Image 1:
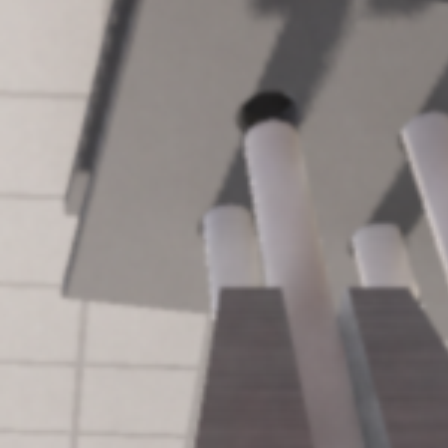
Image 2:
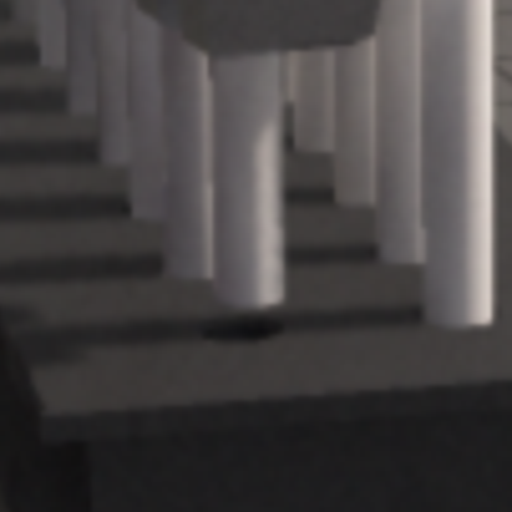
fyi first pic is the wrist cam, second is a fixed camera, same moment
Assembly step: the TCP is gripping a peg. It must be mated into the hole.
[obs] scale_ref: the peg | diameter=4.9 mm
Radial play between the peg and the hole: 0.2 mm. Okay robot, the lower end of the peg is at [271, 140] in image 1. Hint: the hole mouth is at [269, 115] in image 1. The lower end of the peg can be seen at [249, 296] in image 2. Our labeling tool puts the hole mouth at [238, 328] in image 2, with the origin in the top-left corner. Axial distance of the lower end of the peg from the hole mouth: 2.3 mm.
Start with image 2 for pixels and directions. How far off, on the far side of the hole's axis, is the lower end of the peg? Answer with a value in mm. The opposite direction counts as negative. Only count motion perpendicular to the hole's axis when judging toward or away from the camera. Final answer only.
0

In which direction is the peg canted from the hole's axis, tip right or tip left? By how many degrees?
0°
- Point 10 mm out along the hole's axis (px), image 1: [285, 201]
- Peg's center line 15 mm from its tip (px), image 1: [297, 279]
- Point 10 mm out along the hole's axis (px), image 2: [235, 191]
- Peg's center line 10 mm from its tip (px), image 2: [246, 158]
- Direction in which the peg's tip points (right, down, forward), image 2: [0.01, 0.94, 0.34]
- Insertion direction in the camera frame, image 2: [0.01, 0.94, 0.34]
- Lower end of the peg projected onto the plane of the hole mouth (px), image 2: [249, 327]
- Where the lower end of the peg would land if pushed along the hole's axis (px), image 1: [268, 122]

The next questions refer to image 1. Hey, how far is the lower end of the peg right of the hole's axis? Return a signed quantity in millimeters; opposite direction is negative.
0
